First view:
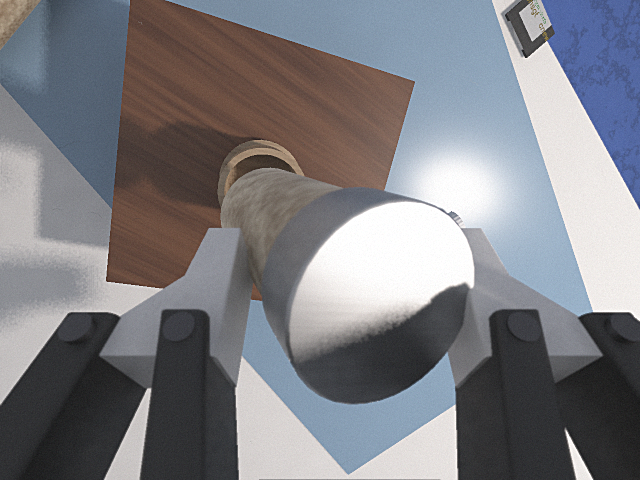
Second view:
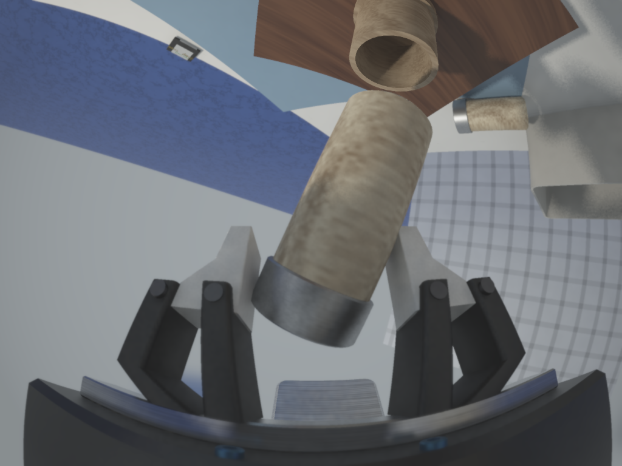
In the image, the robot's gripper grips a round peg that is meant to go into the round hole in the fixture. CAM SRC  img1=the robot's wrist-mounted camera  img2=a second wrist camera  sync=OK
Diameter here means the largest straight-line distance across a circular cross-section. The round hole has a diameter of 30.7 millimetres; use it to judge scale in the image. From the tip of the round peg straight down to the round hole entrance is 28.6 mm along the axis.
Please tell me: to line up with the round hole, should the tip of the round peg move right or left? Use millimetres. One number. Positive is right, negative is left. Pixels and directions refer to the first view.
0

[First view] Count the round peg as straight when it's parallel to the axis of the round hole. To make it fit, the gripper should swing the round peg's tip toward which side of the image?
Right

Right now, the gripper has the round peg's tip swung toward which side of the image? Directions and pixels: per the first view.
Left

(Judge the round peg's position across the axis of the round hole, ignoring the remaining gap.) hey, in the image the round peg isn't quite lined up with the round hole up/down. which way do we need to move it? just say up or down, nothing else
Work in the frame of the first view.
up

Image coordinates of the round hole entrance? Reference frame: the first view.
(263, 193)

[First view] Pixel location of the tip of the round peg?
(267, 214)

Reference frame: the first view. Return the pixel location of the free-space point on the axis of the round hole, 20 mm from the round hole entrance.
(266, 203)

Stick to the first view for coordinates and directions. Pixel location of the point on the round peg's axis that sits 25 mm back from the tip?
(293, 233)

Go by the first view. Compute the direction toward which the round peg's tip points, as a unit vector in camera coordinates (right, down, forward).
[-0.41, -0.27, 0.87]

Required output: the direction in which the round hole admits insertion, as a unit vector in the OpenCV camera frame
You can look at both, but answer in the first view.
[-0.20, -0.30, 0.93]

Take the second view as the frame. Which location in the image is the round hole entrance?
(393, 64)

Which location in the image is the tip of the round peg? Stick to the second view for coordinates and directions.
(390, 117)

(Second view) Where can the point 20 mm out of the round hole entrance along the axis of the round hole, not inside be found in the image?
(390, 101)

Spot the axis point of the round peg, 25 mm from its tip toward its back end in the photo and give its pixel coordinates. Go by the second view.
(364, 180)

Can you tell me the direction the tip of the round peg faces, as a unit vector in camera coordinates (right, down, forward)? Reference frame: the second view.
[0.41, -0.91, 0.06]

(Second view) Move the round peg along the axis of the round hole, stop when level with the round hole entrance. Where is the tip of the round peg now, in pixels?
(394, 61)

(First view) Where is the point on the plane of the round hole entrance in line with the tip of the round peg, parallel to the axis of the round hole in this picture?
(264, 198)

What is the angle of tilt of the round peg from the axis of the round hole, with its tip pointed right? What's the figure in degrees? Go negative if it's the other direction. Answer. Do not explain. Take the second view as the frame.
+12

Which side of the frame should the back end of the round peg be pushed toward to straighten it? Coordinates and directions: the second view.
Right
